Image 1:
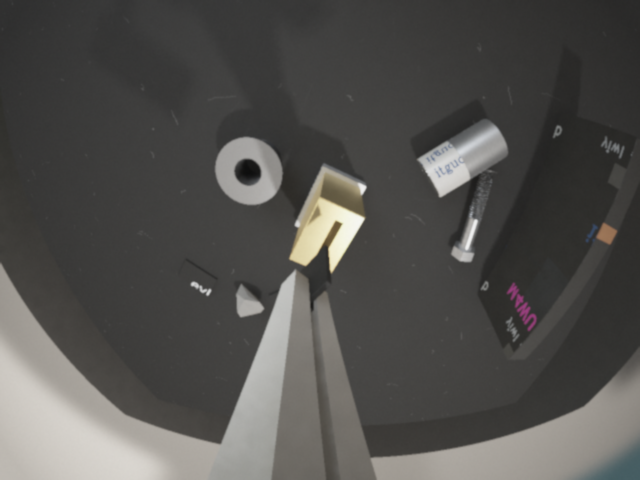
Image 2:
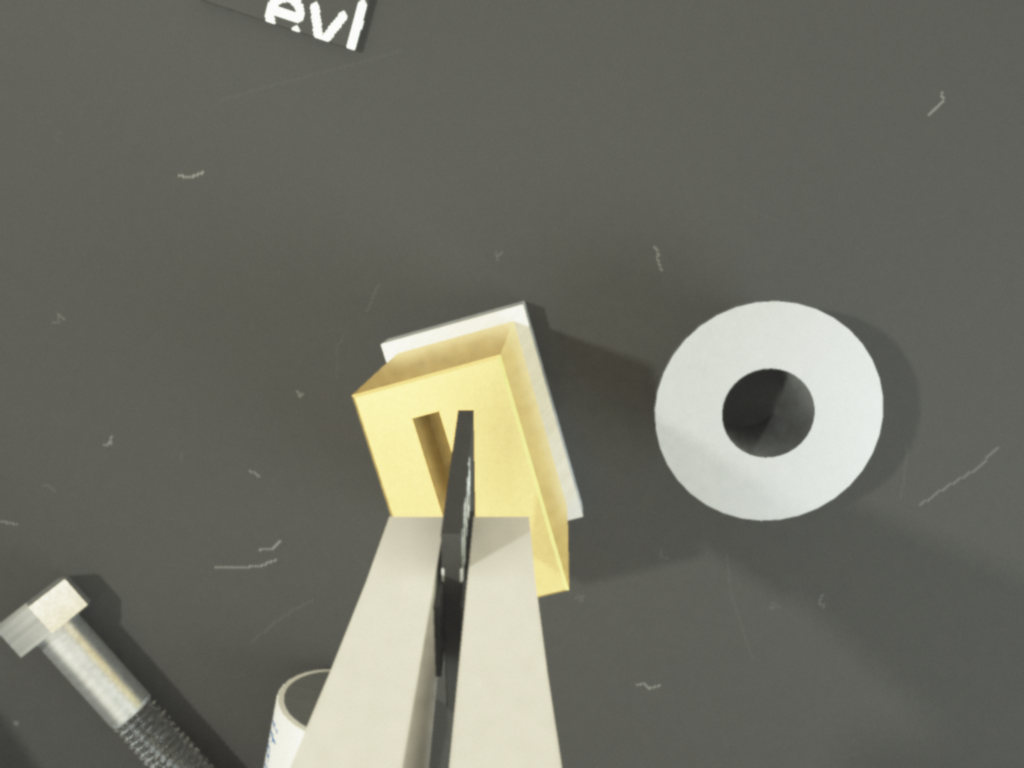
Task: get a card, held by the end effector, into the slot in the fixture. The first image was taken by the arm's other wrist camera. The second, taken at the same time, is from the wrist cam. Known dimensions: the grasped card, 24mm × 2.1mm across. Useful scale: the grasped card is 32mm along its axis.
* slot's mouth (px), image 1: (327, 242)
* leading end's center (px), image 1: (309, 264)
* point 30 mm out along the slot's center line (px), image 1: (323, 280)
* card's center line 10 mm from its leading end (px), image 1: (308, 274)
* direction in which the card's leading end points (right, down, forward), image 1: [0.00, -0.37, 0.93]
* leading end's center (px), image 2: (467, 490)
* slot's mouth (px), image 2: (450, 493)
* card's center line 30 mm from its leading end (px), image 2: (454, 623)
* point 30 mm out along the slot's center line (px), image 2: (421, 569)
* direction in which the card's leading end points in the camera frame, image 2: [0.00, -0.37, 0.93]
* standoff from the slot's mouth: 16.8 mm
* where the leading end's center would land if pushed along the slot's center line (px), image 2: (478, 456)
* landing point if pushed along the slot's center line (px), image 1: (313, 244)
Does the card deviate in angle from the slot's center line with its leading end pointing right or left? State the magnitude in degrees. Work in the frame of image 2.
left, 6 degrees
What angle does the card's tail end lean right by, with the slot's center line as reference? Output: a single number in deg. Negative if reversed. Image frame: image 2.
6
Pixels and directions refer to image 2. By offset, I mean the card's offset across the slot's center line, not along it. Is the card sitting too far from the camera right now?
No
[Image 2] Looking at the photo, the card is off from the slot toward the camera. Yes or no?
Yes
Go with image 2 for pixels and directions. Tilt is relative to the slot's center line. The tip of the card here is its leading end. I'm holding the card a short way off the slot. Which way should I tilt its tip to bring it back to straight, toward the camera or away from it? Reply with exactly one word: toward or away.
away
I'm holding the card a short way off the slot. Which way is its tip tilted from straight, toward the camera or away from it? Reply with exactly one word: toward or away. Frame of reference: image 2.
toward
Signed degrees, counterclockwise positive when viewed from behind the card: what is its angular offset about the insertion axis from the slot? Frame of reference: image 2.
-16
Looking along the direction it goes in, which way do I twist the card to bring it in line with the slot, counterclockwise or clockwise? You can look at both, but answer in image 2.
Twist it 16° counterclockwise.
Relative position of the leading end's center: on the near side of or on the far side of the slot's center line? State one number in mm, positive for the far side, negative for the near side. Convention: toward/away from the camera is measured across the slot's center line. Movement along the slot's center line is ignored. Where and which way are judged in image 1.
2.6
